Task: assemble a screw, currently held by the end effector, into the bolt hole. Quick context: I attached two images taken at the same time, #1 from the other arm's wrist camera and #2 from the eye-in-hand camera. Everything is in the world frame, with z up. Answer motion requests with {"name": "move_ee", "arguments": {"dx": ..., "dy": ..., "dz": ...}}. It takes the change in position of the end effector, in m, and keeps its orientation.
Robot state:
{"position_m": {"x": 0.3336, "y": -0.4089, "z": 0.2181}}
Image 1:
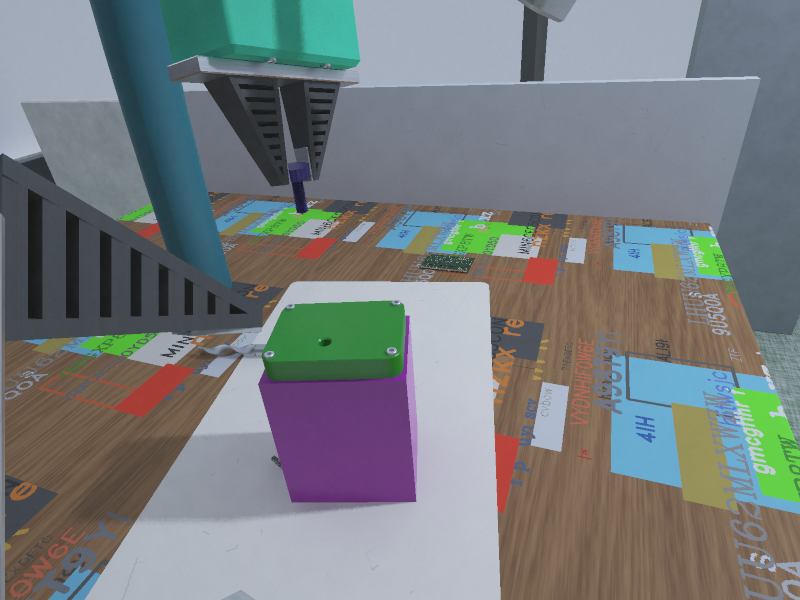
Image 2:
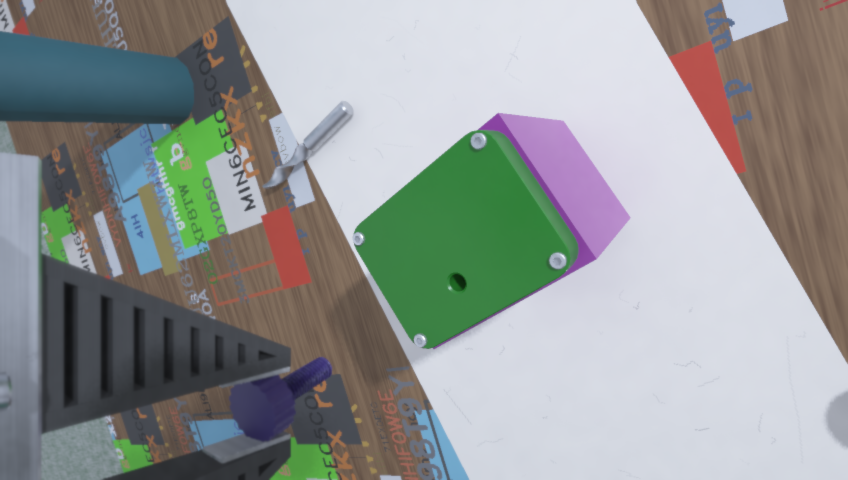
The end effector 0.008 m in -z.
{"name": "move_ee", "arguments": {"dx": 0.0000, "dy": 0.0000, "dz": -0.0080}}
